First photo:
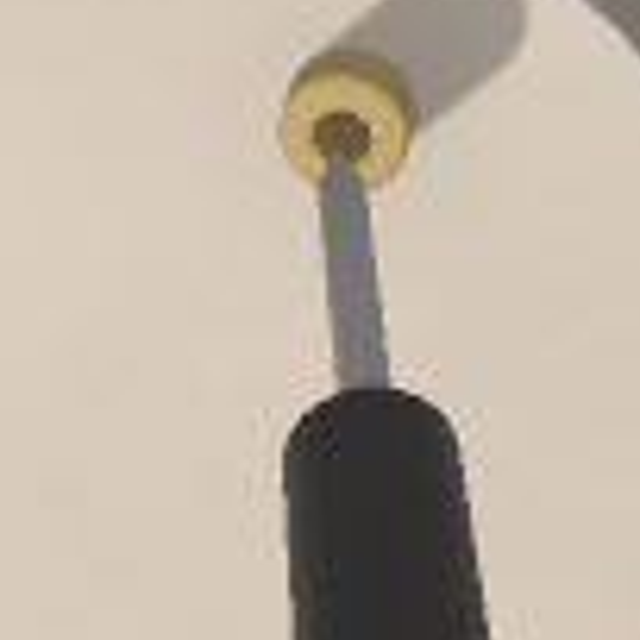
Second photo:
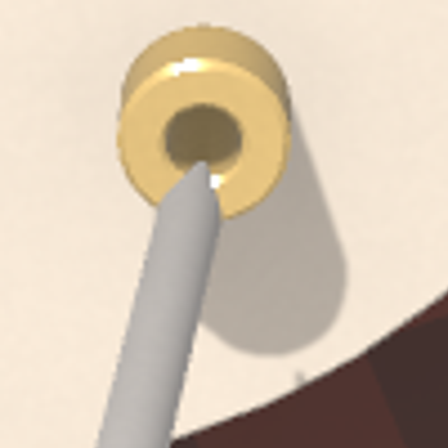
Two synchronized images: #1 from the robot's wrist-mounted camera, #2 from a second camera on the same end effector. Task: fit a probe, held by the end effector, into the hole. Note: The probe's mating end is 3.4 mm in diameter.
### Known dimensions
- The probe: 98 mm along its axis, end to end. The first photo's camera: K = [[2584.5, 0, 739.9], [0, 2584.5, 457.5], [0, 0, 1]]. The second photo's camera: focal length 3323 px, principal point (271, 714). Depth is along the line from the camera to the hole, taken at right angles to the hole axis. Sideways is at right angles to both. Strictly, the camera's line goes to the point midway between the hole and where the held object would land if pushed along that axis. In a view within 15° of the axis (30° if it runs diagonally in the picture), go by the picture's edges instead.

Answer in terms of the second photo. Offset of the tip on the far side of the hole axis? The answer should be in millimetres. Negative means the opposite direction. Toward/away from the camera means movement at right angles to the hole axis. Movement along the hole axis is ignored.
0.0
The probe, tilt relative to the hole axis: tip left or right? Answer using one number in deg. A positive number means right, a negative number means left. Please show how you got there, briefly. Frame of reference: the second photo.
Tip at (202, 164)
20 mm back along its center line: (150, 375)
If it were straight, that would be at (195, 323)
The difference has a component of 42.6 px left
At about 20.47 px/mm, that's 42.6 / 20.47 = 2.1 mm
Its rear end leans asin(2.1 / 20) = 6° that way, so its tip points right
=> 6
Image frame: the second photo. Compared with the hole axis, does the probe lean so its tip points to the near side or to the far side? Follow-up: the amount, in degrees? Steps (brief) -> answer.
Tip at (202, 164)
20 mm back along its center line: (150, 375)
If it were straight, that would be at (195, 323)
The difference has a component of 56.8 px to the far side
At about 18.56 px/mm, that's 56.8 / 18.56 = 3.1 mm
Its rear end leans asin(3.1 / 20) = 9° that way, so its tip points to the near side
=> near side, 9 degrees
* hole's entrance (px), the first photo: (342, 138)
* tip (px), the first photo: (337, 155)
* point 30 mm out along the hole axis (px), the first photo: (279, 343)
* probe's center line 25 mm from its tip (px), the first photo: (358, 339)
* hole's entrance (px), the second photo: (203, 145)
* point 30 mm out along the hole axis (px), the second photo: (192, 389)
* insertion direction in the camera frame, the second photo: [0.00, -0.53, 0.85]
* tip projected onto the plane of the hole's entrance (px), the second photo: (203, 145)
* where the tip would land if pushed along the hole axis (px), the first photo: (342, 138)
